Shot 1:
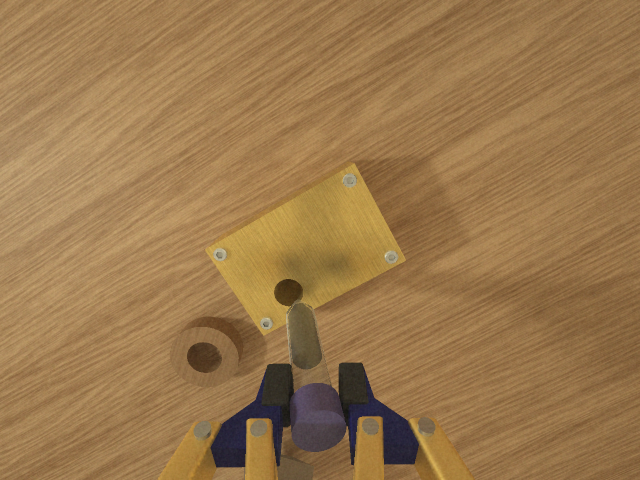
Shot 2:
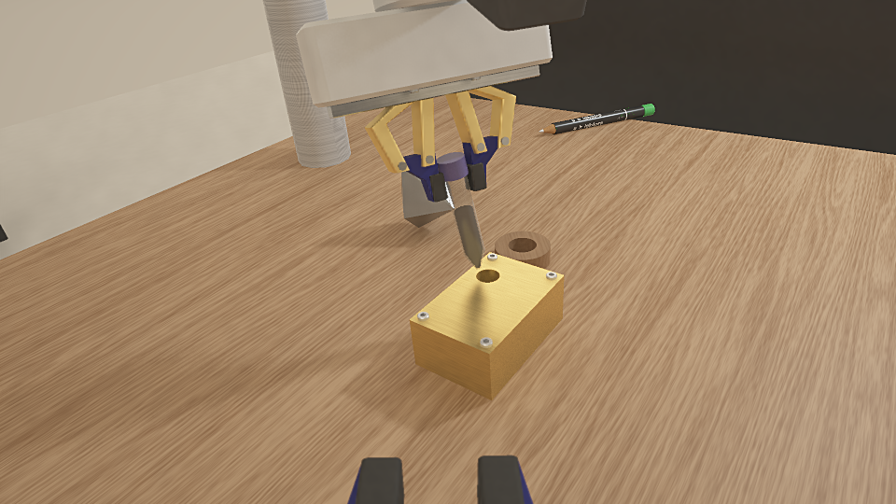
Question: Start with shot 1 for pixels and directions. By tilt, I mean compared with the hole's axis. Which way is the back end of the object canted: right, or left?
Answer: It's canted right.
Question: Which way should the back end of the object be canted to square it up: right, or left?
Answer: It should be canted left.
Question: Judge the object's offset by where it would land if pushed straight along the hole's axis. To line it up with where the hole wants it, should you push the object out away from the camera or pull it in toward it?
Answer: Pull in
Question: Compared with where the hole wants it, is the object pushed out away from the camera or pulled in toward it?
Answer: Pushed out
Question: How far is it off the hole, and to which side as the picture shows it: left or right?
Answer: 5.3 mm to the right
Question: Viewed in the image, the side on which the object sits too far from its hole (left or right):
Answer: Right
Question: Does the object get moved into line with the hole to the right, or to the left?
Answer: left
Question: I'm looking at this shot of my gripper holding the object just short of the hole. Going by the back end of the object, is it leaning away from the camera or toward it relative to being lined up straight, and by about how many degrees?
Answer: Away from the camera, 4.5°
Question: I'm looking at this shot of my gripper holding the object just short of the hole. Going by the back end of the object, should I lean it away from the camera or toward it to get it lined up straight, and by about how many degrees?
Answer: Toward the camera, 4.5°
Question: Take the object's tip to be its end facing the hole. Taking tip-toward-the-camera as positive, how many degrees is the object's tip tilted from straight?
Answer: 4.5 degrees
